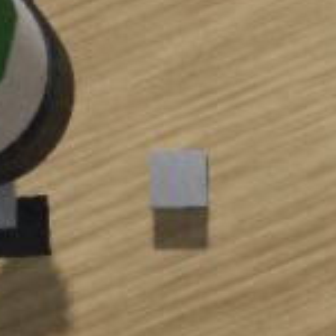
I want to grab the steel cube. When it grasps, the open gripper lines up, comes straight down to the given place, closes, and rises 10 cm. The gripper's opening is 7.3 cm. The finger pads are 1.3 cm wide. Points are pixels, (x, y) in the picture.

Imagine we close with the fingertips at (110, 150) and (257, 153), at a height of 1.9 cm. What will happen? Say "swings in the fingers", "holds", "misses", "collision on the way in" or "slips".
holds
